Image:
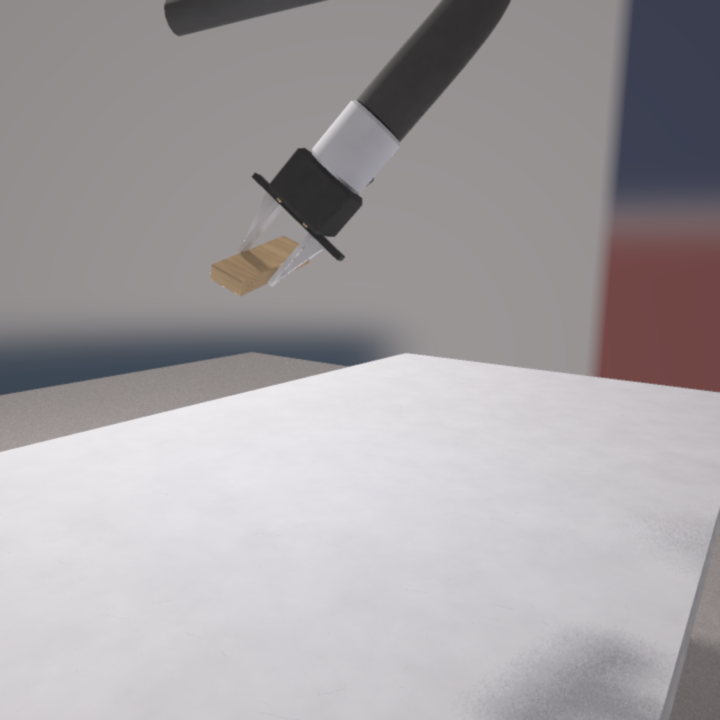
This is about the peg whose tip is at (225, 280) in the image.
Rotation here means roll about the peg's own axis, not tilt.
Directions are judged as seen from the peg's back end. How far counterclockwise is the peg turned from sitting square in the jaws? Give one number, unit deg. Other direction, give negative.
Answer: -19.2
